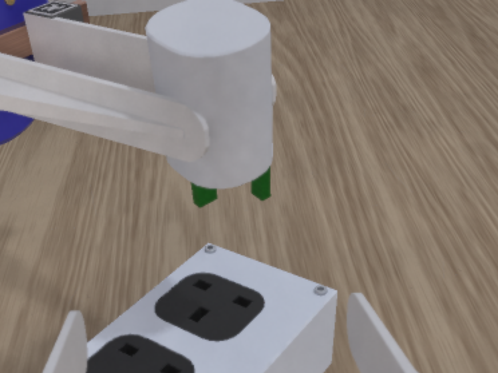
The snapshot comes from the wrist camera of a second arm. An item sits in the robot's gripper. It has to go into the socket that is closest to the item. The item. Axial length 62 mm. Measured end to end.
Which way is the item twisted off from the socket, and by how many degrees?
Clockwise, 18.0°
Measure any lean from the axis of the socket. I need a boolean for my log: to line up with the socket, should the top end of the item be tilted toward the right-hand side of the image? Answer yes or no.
yes
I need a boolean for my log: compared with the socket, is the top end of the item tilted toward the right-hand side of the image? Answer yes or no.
no
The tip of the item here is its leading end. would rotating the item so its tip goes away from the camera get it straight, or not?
no
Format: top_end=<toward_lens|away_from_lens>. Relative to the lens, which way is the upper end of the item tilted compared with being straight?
top_end=toward_lens
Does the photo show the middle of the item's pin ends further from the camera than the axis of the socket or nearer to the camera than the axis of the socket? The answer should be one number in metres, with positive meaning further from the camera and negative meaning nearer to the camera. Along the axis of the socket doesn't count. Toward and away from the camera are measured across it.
-0.0066
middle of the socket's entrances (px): (209, 304)
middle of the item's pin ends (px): (222, 193)
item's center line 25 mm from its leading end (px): (216, 134)
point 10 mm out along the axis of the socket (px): (207, 286)
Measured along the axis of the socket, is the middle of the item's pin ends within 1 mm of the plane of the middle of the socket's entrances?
no
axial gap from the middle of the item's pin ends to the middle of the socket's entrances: 0.0586 m
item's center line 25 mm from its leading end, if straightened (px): (218, 129)
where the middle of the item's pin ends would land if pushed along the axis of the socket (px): (229, 313)
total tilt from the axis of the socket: 7.1 deg
